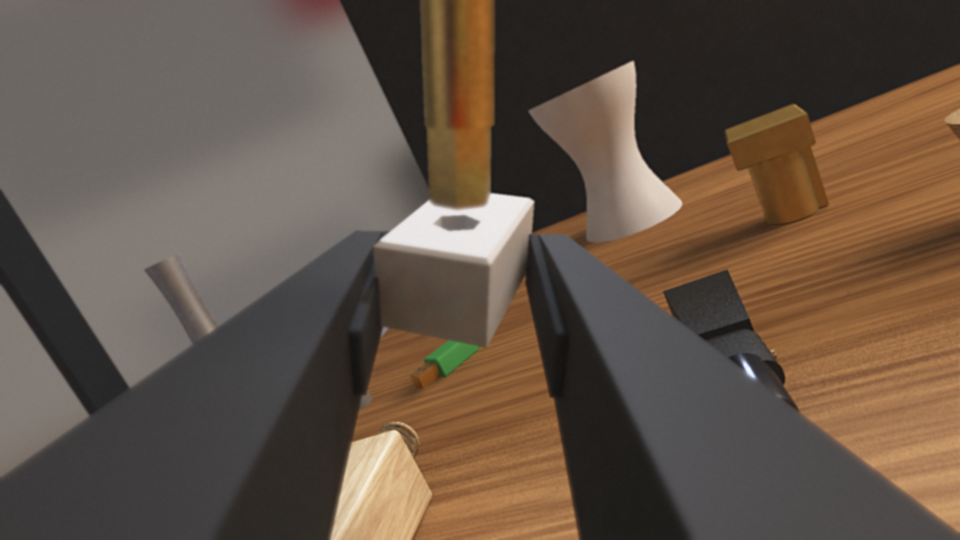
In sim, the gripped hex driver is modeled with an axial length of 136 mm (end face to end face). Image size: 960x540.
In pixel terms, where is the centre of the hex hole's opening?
(457, 222)
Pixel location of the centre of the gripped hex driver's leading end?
(460, 202)
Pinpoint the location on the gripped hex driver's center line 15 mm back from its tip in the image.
(458, 82)
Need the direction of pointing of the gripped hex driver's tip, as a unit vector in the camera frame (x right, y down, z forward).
[0.01, 0.93, 0.36]
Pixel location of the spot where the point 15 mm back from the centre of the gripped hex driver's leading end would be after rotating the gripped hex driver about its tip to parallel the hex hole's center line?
(462, 83)
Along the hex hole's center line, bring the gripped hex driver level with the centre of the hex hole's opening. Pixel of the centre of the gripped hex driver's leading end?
(459, 283)
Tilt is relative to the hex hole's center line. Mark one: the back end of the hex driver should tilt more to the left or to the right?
right
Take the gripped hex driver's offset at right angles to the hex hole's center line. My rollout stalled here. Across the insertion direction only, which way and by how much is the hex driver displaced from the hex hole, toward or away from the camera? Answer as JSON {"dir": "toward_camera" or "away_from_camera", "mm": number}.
{"dir": "toward_camera", "mm": 23}
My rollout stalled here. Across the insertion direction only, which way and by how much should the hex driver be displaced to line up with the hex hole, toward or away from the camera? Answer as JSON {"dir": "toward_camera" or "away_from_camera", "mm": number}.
{"dir": "away_from_camera", "mm": 23}
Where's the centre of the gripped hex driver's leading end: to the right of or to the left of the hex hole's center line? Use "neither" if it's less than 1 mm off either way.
neither
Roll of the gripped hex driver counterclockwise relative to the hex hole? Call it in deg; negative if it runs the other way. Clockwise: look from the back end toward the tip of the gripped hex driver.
12
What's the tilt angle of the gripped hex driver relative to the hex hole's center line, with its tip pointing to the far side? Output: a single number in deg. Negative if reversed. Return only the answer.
-4
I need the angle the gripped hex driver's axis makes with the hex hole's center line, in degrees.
5
